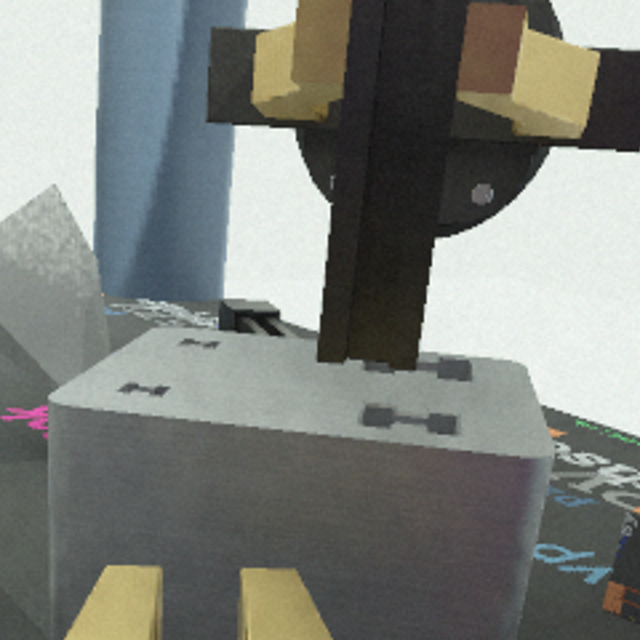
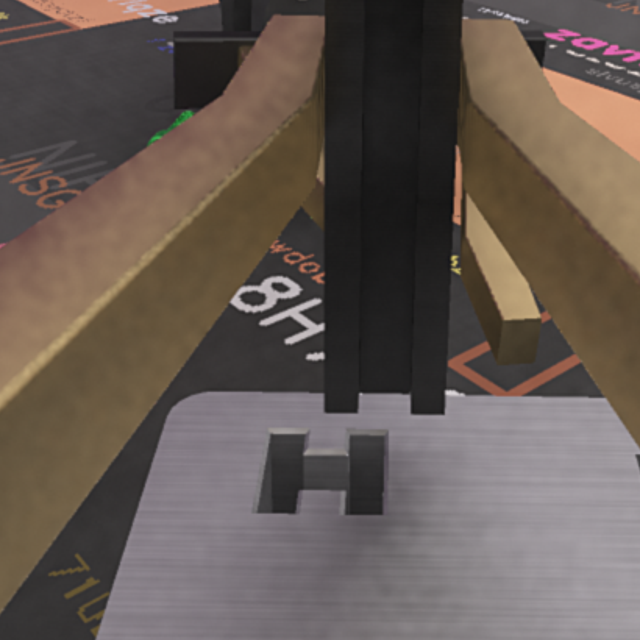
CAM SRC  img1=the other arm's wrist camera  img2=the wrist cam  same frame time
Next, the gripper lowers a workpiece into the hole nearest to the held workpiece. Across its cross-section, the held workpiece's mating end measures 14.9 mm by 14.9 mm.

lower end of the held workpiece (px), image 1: [369, 357]
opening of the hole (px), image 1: [410, 418]
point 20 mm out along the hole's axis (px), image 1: [428, 289]
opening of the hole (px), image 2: [324, 469]
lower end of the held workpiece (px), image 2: [385, 381]
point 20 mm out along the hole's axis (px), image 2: [323, 334]
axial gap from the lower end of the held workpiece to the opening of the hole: 9.9 mm
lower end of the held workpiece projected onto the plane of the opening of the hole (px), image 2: [383, 444]
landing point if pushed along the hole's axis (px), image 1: [361, 420]
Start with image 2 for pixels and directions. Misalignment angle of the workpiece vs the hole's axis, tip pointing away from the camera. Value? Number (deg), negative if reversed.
-1
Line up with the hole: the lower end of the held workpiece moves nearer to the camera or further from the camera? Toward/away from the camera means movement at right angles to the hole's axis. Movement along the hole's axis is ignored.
nearer
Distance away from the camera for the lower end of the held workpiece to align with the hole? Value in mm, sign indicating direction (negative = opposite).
-4.8
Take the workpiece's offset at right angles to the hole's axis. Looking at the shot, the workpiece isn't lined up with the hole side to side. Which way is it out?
Right
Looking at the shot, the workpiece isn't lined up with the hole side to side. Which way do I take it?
Left
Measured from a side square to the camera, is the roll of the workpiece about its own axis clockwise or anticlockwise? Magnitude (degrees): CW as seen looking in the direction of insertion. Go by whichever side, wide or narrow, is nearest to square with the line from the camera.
0°
